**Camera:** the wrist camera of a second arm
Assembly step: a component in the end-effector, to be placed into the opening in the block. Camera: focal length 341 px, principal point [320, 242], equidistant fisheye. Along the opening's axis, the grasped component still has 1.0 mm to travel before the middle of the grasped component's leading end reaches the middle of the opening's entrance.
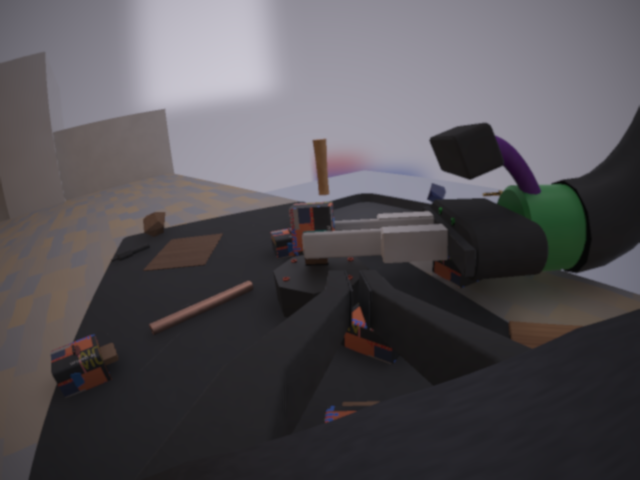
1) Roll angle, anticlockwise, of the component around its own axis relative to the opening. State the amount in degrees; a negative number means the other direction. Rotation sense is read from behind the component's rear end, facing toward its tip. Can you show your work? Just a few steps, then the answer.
Across its tip, its midline runs from [306, 263] to [327, 262]
Matched to the opening, that would run from [306, 263] to [327, 262]
So it's rolled about 0°
So: 0

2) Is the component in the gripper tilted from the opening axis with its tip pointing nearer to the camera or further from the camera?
Nearer

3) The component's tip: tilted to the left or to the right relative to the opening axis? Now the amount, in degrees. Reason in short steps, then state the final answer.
Tip at [316, 262]
30 mm back along its center line: [312, 220]
If it were straight, that would be at [312, 221]
The difference has a component of 0.2 px to the right
At about 1.51 px/mm, that's 0.2 / 1.51 = 0.1 mm
Its rear end leans asin(0.1 / 30) = 0° that way
So: 0°
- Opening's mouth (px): [316, 264]
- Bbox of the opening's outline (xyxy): [305, 262, 328, 265]
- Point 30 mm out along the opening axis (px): [312, 222]
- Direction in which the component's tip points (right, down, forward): [0.08, 0.96, 0.27]
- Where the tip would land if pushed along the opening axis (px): [316, 264]
